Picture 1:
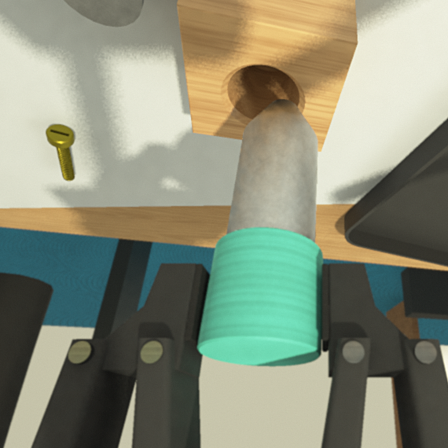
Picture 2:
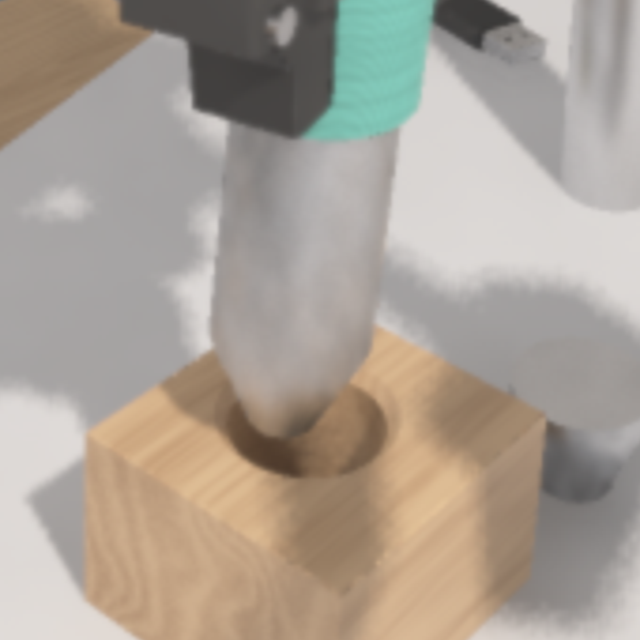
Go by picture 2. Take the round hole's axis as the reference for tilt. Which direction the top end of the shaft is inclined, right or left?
It is inclined to the right.
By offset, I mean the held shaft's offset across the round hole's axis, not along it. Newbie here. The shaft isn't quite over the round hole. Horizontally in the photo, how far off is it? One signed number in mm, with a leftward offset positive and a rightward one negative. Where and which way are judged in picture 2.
+4 mm
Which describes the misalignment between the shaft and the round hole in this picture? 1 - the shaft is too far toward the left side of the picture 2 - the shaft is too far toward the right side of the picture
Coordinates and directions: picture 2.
1
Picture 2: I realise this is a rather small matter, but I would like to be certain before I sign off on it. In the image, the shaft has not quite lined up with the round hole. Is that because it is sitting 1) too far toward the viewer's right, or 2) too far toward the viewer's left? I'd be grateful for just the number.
2
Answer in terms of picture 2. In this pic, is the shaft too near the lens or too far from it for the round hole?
Too near
